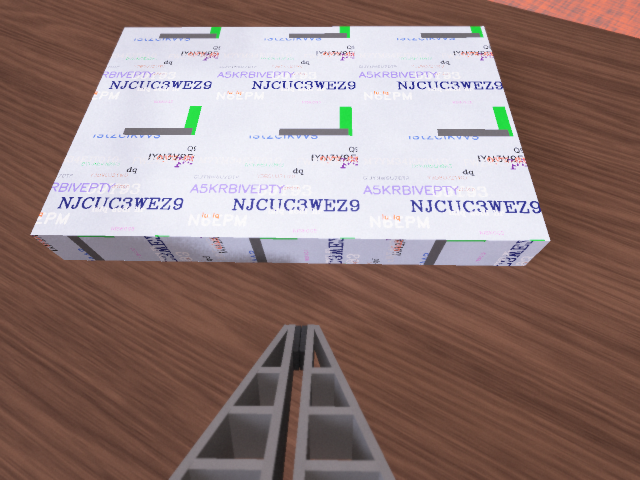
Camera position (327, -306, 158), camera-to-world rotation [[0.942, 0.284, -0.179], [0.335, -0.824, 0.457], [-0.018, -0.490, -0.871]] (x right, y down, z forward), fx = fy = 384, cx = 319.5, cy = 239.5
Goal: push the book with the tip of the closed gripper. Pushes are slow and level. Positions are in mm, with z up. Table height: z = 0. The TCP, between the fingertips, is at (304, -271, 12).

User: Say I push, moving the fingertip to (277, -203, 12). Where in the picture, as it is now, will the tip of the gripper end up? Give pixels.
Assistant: (298, 183)

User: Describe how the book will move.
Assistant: It slides along with almost no turn.
